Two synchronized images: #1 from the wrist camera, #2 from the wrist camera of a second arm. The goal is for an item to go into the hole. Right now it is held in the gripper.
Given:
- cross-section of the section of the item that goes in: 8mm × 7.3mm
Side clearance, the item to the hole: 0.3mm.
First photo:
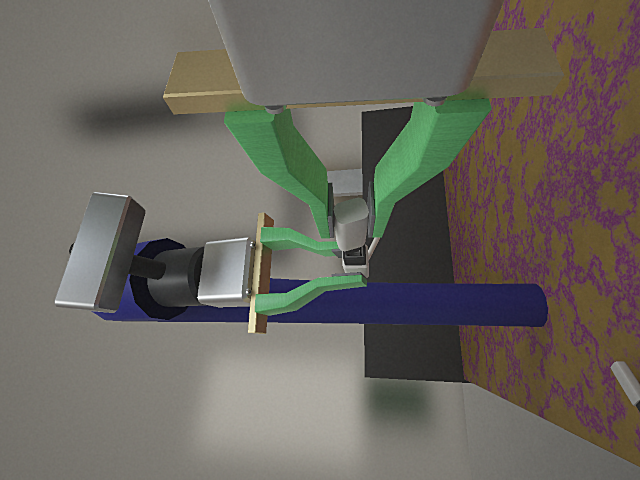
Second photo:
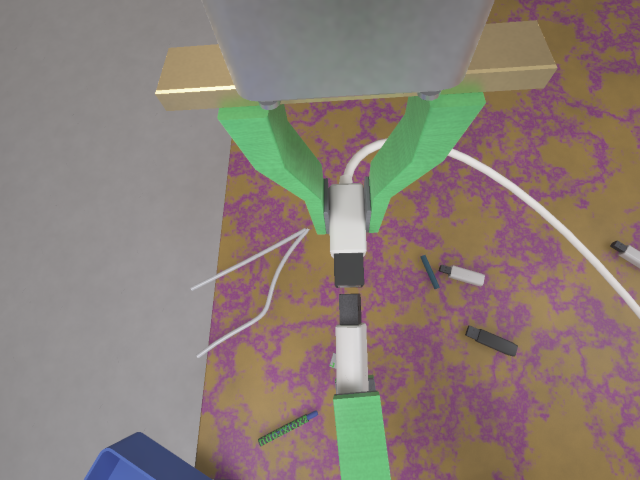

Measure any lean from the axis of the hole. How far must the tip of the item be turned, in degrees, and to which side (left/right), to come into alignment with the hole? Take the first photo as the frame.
4.0 degrees, right
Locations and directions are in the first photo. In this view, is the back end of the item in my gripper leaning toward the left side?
No
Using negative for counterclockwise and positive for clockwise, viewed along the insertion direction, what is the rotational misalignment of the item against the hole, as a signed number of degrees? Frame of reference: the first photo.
-16.2°
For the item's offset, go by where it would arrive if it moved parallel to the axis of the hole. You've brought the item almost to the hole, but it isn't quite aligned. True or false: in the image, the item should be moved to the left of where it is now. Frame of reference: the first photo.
False
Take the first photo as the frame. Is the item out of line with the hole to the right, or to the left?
left
